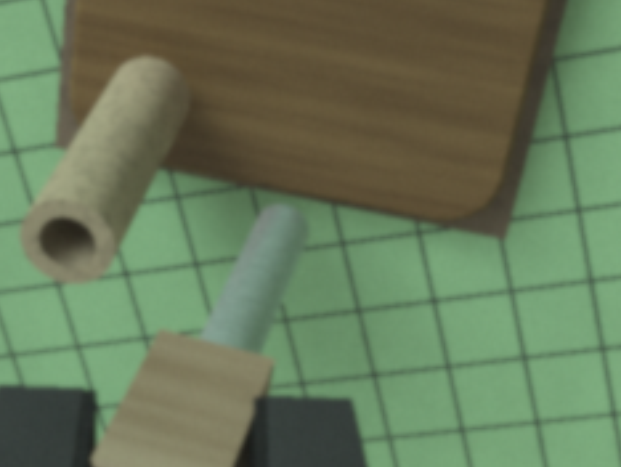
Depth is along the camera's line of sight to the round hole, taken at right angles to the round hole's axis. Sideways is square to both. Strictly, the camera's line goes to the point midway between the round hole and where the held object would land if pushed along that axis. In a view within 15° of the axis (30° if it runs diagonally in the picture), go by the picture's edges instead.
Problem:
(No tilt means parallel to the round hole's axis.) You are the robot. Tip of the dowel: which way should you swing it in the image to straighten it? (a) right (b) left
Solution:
b
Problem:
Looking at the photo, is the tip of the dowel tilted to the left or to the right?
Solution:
To the right.
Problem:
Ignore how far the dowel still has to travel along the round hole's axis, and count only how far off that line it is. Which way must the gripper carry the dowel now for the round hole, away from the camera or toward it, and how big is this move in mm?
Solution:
Away from the camera, 19.7 mm.
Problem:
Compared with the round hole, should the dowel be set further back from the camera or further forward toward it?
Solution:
Further back
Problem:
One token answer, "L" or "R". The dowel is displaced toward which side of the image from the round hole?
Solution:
R
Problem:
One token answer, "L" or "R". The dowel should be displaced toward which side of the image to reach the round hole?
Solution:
L
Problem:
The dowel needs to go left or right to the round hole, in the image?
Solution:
Left
